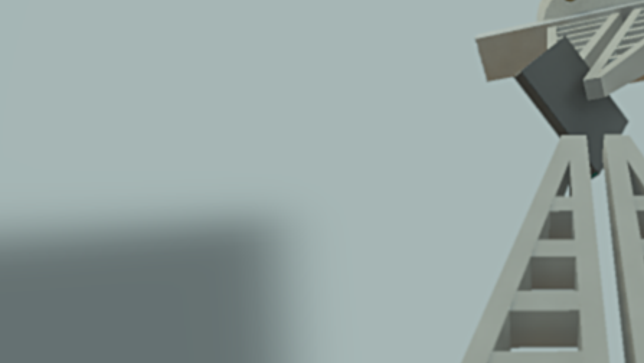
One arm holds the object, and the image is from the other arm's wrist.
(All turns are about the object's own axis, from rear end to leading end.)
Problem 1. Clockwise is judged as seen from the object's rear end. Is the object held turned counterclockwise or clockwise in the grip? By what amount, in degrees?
clockwise, 24 degrees
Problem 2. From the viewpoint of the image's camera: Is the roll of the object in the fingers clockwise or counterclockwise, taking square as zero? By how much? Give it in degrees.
counterclockwise, 24 degrees
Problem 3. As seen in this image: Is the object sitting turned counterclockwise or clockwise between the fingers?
counterclockwise
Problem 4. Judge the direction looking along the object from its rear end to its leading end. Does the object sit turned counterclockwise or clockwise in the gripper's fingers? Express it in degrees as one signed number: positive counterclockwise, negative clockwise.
-24
